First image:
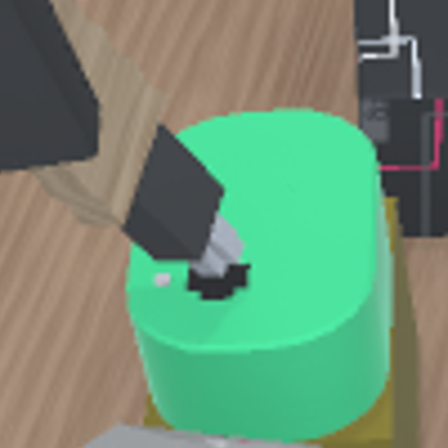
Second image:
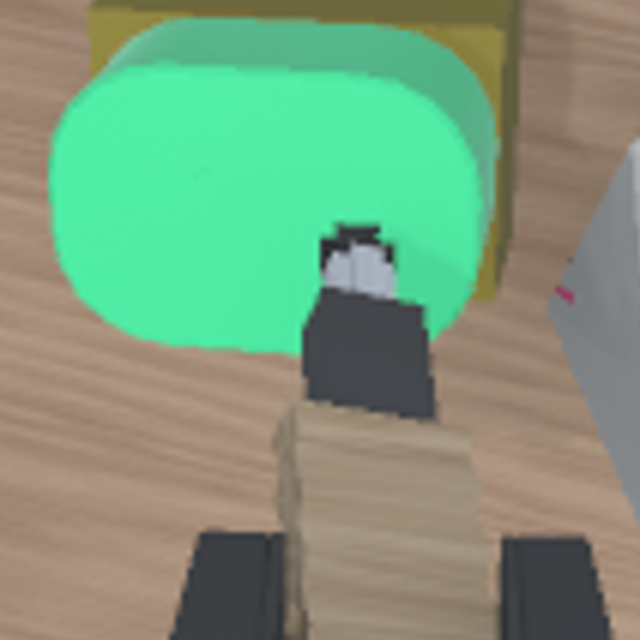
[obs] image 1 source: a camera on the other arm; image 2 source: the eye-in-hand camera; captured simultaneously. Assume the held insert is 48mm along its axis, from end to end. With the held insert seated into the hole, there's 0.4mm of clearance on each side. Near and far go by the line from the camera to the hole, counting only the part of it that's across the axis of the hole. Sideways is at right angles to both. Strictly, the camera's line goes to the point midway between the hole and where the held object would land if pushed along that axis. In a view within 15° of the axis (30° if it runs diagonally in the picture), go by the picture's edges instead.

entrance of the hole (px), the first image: (218, 277)
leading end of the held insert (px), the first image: (220, 254)
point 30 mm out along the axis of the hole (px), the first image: (172, 71)
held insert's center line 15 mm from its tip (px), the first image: (150, 186)
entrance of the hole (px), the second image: (356, 259)
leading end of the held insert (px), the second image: (357, 267)
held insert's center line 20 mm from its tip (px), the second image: (372, 433)
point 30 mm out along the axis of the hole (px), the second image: (296, 408)
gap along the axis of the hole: 0.004 m
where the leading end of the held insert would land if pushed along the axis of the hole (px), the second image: (364, 249)
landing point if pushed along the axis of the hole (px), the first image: (226, 281)
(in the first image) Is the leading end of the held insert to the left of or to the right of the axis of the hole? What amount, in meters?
0.001 m right
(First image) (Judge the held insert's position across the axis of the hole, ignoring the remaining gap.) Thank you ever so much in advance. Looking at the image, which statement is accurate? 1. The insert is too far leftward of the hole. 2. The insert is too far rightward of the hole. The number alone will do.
2
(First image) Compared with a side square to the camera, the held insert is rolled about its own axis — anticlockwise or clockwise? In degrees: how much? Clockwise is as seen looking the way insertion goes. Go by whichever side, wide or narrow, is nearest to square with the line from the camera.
Can't tell exactly from this view: somewhere between 24° anticlockwise and 54° anticlockwise. I'd look again from closer, or from another side.
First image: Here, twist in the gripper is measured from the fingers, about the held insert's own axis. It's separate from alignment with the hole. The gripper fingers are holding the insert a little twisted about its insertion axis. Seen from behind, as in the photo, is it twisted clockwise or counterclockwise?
Clockwise
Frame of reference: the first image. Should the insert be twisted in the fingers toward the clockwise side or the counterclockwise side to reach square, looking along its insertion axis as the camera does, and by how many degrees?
the counterclockwise side, 19 degrees
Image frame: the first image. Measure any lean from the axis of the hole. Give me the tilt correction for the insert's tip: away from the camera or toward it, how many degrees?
Toward the camera, 8°
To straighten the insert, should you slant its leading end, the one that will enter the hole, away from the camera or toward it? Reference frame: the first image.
toward
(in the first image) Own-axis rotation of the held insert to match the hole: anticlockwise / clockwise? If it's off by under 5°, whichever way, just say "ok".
anticlockwise
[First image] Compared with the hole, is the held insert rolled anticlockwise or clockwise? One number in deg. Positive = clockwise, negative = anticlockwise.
20
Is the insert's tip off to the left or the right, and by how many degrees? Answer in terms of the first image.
The right, 23°
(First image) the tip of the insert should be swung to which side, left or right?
left
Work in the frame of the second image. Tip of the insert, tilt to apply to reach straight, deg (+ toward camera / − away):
-16°
